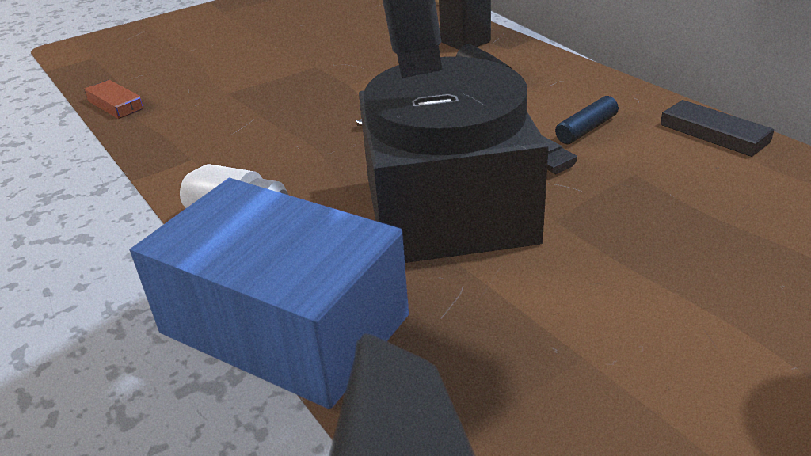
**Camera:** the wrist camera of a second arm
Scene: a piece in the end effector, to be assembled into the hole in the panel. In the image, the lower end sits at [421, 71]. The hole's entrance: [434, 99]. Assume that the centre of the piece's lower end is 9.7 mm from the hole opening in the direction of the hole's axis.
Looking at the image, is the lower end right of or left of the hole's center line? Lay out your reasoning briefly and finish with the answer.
Lower end at [421, 71], hole at [434, 99]
Gap along the axis ≈ 9.7 mm
Pushed straight in, it lands at [422, 98]
Its miss has a component of 11.8 px left
Scale that way ≈ 2.9 px/mm
Offset = 11.8 / 2.9 = 4.1 mm
Answer: left
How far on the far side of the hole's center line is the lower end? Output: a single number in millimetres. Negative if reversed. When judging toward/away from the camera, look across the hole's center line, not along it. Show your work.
Lower end at [421, 71], hole at [434, 99]
Gap along the axis ≈ 9.7 mm
Pushed straight in, it lands at [422, 98]
Its miss has a component of 2.4 px farther from the camera
Scale that way ≈ 1.28 px/mm
Offset = 2.4 / 1.28 = 1.9 mm
Answer: 1.9
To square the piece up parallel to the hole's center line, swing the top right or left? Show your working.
Lower end at [421, 71]
20 mm back along its center line: [411, 14]
If it were straight, that would be at [418, 14]
The difference has a component of 6.9 px left
At about 3.1 px/mm, that's 6.9 / 3.1 = 2.2 mm
Its top leans asin(2.2 / 20) = 6° that way, so its lower end points right
Answer: right
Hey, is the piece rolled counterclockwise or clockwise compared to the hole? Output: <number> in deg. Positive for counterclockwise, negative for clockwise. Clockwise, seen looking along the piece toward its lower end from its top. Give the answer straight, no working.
-3
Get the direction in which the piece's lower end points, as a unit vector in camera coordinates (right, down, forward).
[0.17, 0.80, 0.58]
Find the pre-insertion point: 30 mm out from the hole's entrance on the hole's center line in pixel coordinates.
[431, 14]
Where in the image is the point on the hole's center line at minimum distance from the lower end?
[433, 73]
